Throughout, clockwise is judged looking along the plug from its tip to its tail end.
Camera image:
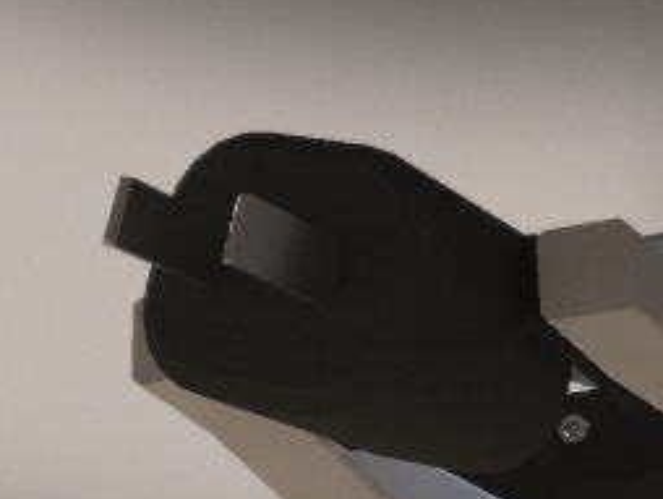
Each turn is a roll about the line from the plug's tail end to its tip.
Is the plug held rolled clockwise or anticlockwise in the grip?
clockwise
